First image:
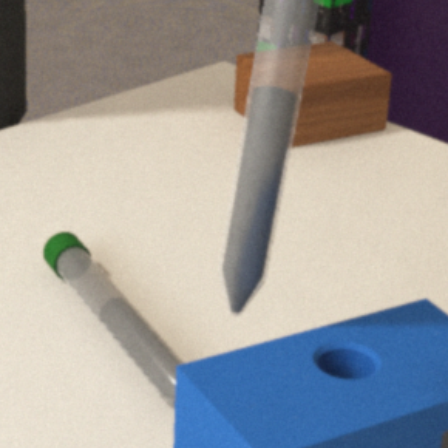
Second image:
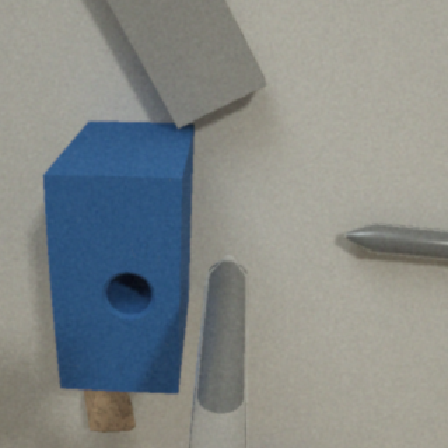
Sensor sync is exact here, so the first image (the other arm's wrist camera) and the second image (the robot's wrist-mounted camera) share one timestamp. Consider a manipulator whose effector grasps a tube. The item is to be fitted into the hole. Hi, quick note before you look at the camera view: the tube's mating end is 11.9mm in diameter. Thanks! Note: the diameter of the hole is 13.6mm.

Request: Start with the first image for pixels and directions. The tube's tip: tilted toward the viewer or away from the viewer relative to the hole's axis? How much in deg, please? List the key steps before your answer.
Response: Tip at [235, 313]
50 mm back along its center line: [269, 124]
If it were straight, that would be at [246, 124]
The difference has a component of 3.7 px away from the viewer
At about 1.68 px/mm, that's 3.7 / 1.68 = 2.2 mm
Its tail end leans asin(2.2 / 50) = 3° that way, so its tip points toward the viewer
So: Toward, 3°
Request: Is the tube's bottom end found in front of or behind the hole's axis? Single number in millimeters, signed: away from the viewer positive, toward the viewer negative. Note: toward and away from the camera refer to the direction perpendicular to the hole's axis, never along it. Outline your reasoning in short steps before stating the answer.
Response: The first image: tip at [235, 313], hole at [347, 360]
The second image: tip at [228, 259], hole at [128, 296]
Let g be the gap along the axis, d the offset away from the first image's camera, and s the offset to the right in the first image
s ≈ -27.4 mm
In the first image it looks 8.2 mm out along the axis: 0.84 g + 0.54 d + 0.03 s = 8.2
In the second image it looks 24.4 mm across the axis (right is positive): 0.94 d - 0.33 s = 24.4
Solving: g = 0.2 mm, d = 16.3 mm
So: +16.3
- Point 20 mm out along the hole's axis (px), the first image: [354, 285]
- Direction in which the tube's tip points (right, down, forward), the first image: [-0.16, 0.91, 0.39]
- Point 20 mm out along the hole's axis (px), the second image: [118, 330]
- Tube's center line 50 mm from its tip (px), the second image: [221, 374]
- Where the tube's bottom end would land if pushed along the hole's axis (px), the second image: [228, 259]
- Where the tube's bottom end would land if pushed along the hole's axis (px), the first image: [235, 314]
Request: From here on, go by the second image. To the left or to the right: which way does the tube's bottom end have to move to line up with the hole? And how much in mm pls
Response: Left, 27.0 mm
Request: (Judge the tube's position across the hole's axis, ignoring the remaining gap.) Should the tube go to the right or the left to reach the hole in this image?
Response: The left
